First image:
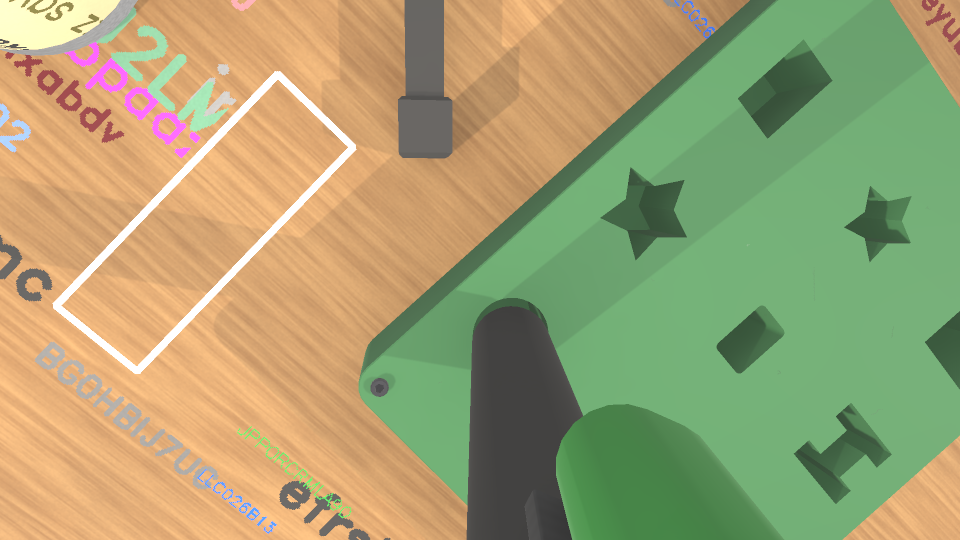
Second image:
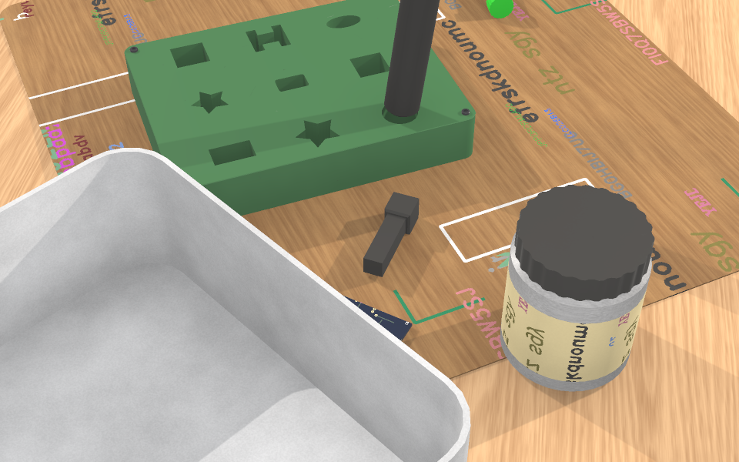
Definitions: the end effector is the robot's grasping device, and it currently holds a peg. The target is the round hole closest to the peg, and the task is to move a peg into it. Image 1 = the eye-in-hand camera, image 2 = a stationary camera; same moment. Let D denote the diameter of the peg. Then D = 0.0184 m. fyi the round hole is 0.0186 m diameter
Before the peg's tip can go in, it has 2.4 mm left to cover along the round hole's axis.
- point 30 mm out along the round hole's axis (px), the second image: (400, 64)
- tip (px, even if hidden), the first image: (510, 341)
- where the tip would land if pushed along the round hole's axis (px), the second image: (401, 111)
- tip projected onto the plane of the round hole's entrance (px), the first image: (508, 339)
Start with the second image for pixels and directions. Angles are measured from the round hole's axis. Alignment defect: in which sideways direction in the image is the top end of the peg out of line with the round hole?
Right
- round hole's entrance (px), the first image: (510, 335)
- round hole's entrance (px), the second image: (399, 112)
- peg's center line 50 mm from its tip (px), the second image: (415, 27)
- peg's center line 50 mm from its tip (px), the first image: (527, 432)
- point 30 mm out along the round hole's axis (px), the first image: (536, 374)
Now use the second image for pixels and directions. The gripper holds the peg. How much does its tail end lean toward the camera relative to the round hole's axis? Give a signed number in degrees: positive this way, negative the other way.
1
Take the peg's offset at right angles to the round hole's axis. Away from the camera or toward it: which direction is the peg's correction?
Toward the camera.
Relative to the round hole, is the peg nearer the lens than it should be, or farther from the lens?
Farther
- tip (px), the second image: (401, 107)
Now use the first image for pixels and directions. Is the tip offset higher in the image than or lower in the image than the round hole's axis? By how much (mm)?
lower, 0.9 mm
